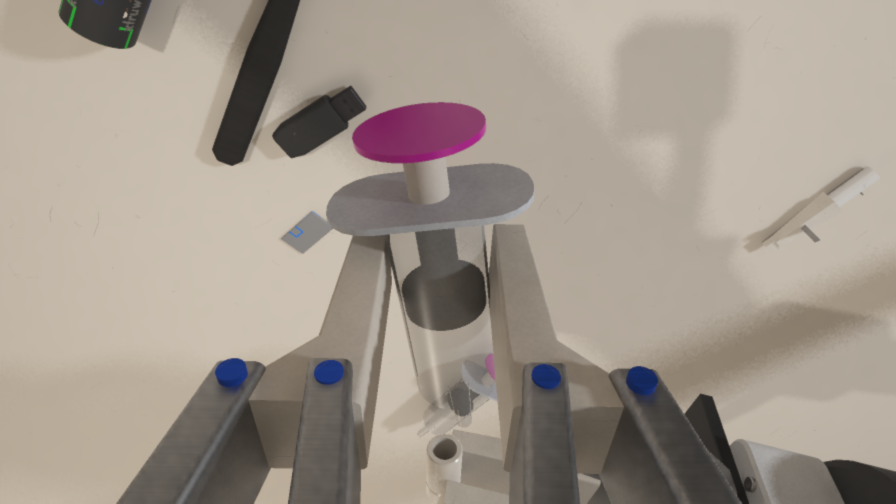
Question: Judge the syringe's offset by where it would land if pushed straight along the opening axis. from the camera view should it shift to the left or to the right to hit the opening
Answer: to the left
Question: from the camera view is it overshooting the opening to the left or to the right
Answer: to the right
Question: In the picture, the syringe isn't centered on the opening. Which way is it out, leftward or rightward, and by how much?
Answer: Rightward, 5 mm
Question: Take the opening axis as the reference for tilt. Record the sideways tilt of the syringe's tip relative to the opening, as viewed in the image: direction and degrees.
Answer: Right, 8°
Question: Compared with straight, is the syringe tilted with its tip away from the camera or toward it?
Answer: It's tilted with its tip toward the camera.
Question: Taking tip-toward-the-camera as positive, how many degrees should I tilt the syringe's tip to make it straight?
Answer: -2 degrees
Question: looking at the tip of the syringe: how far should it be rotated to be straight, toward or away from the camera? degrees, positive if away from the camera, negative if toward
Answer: +2°
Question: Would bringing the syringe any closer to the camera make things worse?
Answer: No
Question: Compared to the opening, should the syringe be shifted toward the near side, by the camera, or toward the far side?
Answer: Toward the near side, 1 mm.
